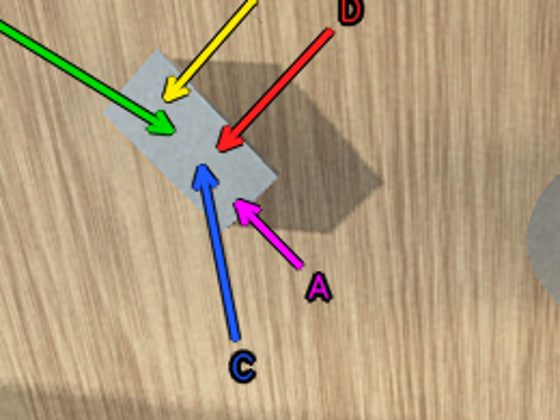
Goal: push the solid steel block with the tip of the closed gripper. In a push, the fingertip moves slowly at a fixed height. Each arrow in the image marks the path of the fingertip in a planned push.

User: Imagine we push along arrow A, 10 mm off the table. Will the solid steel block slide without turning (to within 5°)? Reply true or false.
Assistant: true
